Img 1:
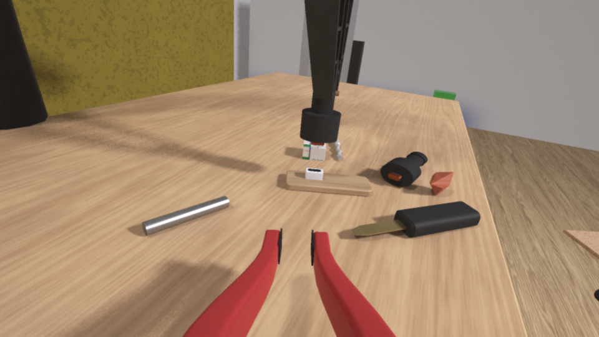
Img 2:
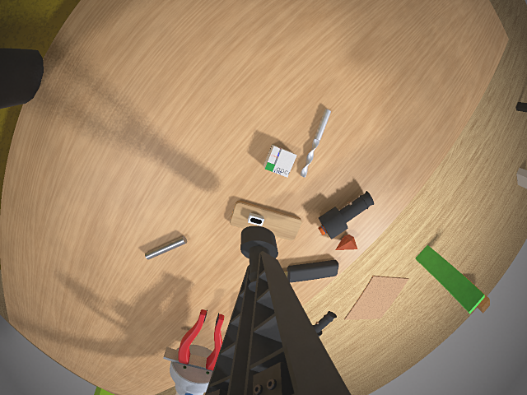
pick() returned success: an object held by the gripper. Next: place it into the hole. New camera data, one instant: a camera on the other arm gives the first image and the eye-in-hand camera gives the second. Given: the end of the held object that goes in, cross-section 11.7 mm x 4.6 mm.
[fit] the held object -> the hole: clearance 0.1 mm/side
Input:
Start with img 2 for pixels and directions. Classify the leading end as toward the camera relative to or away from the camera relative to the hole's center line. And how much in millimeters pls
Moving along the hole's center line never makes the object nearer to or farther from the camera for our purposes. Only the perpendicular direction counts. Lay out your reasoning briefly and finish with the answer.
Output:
Img 2: leading end at (257, 232), hole at (256, 221)
Img 1: leading end at (317, 144), hole at (314, 170)
Let g be the gap along the axis, d the offset away from img 2's camera, and s the offset to the right in img 2
s ≈ 0.0 mm
In img 2 it looks 11.1 mm out along the axis: 0.44 g + 0.9 d = 11.1
In img 1 it looks 22.6 mm out along the axis: 0.91 g - 0.36 d + 0.22 s = 22.6
Solving: g = 24.9 mm, d = 0.2 mm
Final answer: away, 0.2 mm
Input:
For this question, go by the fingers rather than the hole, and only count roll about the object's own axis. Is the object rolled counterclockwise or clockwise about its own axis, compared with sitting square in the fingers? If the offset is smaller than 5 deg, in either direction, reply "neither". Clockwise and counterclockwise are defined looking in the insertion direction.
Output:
counterclockwise
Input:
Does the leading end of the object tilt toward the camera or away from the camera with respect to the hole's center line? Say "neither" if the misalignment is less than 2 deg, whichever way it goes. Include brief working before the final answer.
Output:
If it were straight, the object would be seen about 29° from end-on
It's seen about 33° from end-on
Its back end leans 33 - 29 = 4° away from the camera, so its leading end points toward the camera
Final answer: toward
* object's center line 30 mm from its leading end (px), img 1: (321, 111)
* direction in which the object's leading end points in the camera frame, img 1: [-0.09, 0.87, 0.49]
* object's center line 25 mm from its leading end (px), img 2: (259, 248)
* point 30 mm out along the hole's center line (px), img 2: (258, 235)
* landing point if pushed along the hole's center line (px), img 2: (256, 221)
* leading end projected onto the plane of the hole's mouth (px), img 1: (314, 170)
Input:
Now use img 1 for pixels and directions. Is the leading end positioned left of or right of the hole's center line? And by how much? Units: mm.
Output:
0.0 mm
